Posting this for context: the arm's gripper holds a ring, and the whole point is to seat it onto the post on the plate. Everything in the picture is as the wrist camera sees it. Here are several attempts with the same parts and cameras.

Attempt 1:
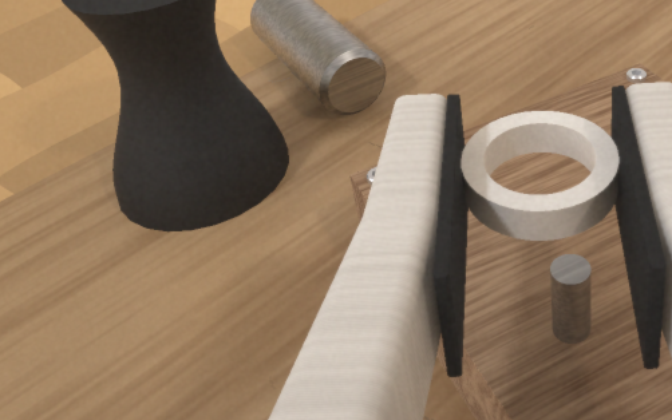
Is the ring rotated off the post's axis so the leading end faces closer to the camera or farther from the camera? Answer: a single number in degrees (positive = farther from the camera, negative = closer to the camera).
0
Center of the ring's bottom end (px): [540, 186]
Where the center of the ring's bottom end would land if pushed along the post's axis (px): [544, 274]
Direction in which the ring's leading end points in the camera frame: [0.06, 0.85, 0.53]

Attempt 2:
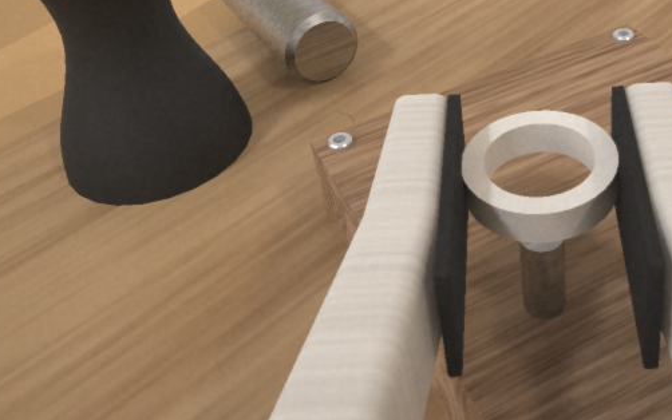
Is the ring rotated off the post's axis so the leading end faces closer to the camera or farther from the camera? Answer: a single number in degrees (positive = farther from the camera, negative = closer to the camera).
+1
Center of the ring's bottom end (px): [541, 187]
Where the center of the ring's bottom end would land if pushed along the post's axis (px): [542, 202]
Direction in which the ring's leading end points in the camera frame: [0.09, 0.83, 0.54]
